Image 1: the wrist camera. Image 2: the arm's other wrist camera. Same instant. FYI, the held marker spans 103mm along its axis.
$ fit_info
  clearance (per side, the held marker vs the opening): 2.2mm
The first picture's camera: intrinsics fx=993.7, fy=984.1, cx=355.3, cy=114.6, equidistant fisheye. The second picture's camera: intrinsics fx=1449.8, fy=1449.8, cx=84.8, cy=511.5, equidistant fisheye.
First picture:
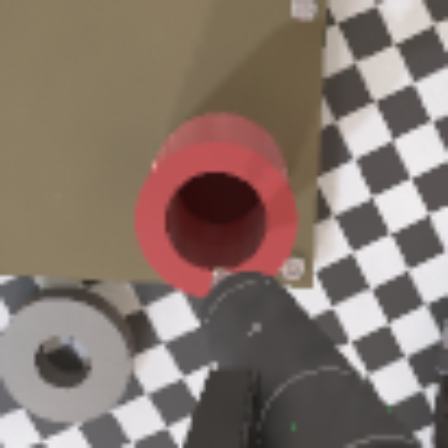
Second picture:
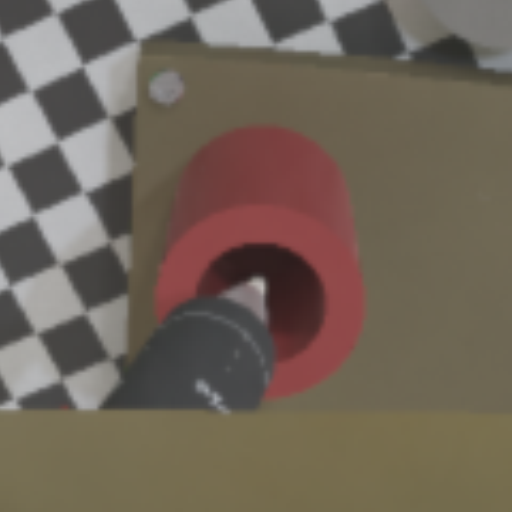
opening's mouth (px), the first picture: (216, 221)
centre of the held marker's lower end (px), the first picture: (218, 272)
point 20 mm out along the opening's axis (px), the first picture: (213, 247)
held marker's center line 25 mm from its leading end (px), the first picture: (245, 313)
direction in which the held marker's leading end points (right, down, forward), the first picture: [-0.31, -0.13, 0.94]
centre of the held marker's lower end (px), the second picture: (258, 284)
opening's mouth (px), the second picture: (260, 304)
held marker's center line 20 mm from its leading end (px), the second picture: (227, 334)
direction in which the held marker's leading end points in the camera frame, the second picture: [0.31, -0.48, 0.82]
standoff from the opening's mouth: 10.6 mm
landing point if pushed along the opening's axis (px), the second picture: (258, 259)
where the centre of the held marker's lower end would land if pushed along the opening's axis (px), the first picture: (219, 258)
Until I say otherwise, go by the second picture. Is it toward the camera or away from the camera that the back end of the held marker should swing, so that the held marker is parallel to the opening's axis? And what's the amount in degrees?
0°
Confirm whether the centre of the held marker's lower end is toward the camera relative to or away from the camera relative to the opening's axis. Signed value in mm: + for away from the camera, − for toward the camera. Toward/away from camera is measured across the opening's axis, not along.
-7.6
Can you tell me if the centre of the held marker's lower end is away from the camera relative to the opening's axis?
no
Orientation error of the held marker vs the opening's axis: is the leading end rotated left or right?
right
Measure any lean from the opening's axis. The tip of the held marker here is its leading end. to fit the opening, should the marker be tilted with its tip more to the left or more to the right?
left
